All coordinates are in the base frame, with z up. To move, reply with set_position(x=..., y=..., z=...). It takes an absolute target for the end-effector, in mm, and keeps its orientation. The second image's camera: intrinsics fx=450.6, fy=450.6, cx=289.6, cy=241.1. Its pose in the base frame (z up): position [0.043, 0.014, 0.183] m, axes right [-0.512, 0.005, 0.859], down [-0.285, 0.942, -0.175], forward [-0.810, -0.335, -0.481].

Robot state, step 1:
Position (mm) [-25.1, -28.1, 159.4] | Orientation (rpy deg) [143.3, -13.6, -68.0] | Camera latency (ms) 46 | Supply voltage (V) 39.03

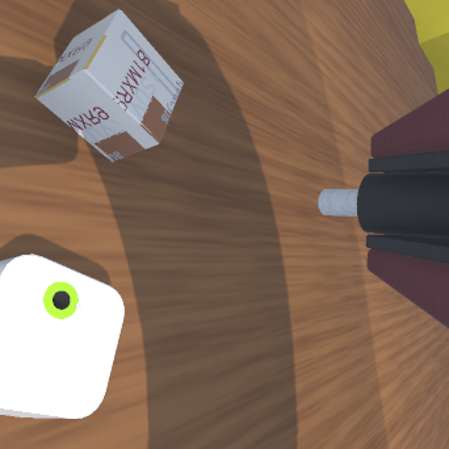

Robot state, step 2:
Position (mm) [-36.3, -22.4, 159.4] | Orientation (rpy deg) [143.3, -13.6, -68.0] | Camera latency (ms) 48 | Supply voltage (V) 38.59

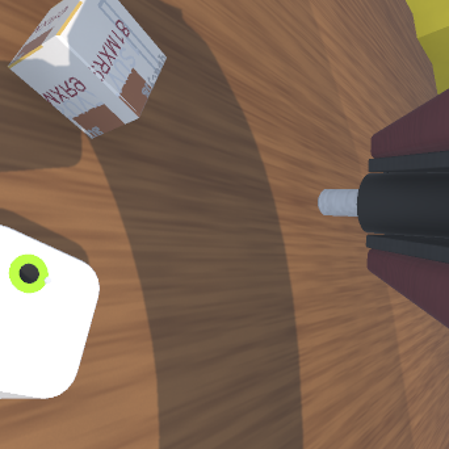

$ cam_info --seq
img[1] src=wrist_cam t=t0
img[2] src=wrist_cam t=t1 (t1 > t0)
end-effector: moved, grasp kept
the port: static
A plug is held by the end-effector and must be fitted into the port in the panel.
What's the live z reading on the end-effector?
159.4
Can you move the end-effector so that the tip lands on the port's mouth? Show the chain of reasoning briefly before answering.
Now at [-36.3, -22.4, 159.4]
Move by [8.7, 4.4, -90.4]
x: -36.3 + 8.7 = -27.6
y: -22.4 + 4.4 = -18.0
z: 159.4 - 90.4 = 69.0
So: set_position(x=-27.6, y=-18.0, z=69.0)
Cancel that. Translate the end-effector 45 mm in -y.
set_position(x=-36.3, y=-67.4, z=159.4)
